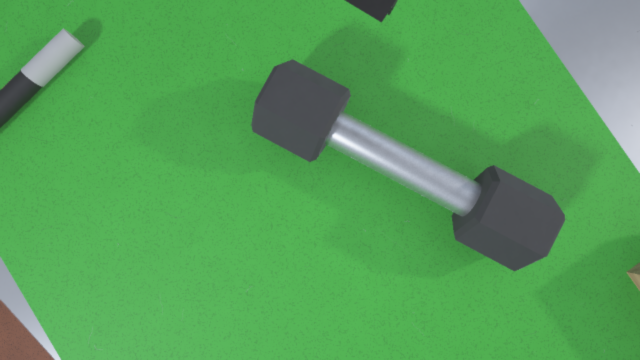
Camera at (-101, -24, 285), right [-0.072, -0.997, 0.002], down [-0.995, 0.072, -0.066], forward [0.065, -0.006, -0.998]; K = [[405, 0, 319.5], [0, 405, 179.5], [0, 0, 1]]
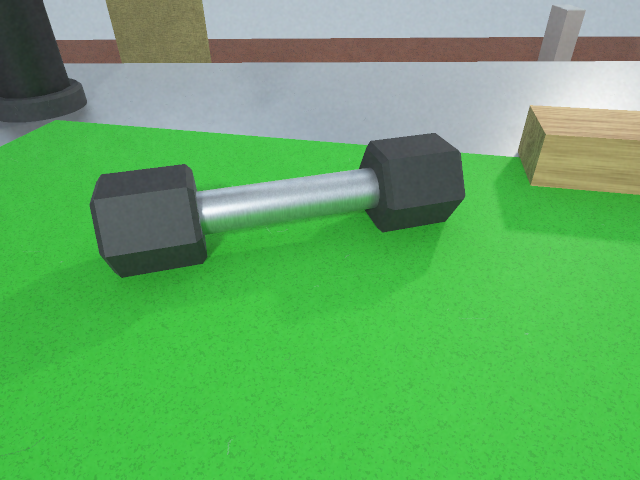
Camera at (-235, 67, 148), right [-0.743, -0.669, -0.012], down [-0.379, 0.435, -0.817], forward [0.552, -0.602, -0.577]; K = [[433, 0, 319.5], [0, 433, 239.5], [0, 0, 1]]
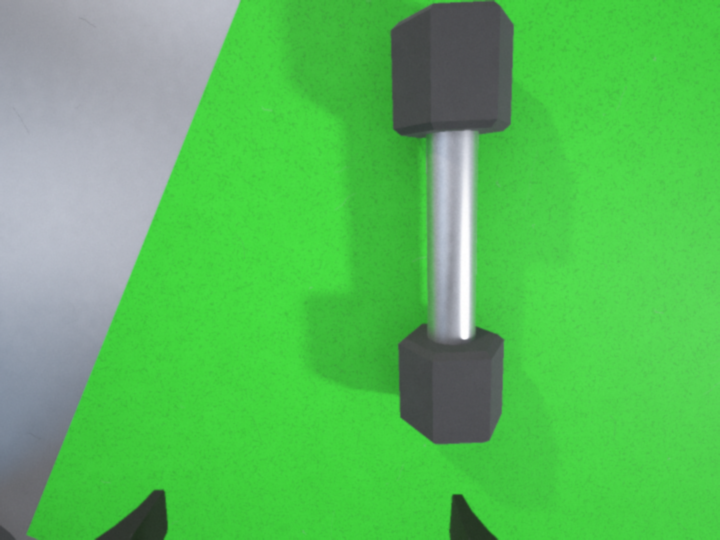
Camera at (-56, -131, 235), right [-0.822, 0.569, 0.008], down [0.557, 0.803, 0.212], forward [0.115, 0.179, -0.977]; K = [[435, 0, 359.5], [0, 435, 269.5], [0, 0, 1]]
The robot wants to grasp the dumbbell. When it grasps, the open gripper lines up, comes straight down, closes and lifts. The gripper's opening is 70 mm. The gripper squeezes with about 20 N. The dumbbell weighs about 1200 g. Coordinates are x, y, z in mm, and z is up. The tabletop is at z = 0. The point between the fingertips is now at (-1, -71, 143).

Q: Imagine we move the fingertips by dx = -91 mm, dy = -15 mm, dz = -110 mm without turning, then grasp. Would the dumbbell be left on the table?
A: Yes.

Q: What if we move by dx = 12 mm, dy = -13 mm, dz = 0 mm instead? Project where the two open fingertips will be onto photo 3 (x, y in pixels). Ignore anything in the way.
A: (95, 495) and (382, 499)
